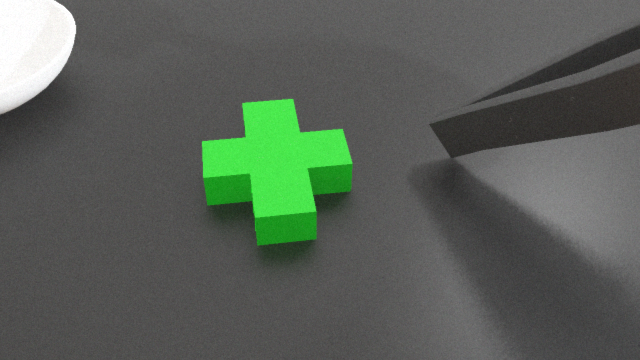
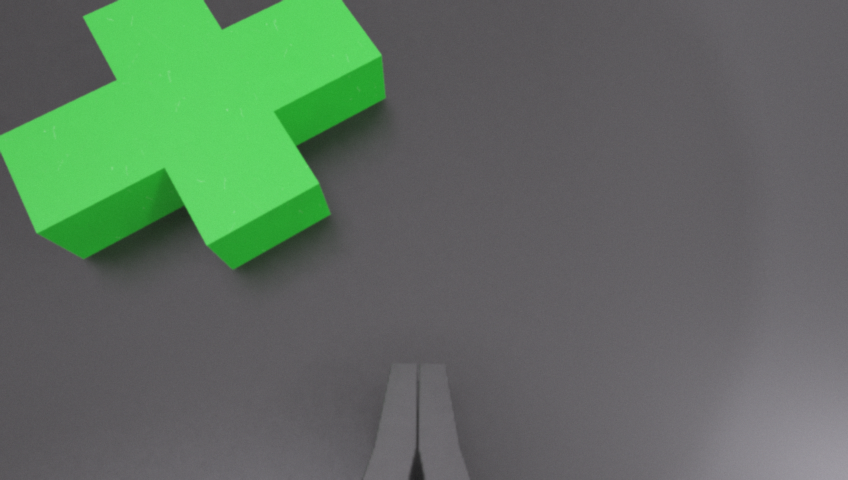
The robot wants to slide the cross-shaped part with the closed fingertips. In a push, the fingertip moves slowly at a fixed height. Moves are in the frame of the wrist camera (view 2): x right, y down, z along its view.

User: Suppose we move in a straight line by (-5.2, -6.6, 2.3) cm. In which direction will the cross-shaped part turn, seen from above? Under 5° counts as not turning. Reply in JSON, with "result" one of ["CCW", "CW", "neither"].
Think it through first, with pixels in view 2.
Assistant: The push goes from (417, 405) to (212, 118).
In view 2, it goes mostly up.
The center of mass is at (207, 116). Projected to the push's height, it's at (202, 107).
The push's line passes through the center of mass.
Pushing up, through the center of mass, slides it with almost no turn.
Answer: {"result": "neither"}

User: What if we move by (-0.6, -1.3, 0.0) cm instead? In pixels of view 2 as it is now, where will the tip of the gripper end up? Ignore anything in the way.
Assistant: (388, 346)

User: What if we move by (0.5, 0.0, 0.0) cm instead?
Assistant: (443, 405)

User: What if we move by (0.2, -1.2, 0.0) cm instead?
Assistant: (429, 350)
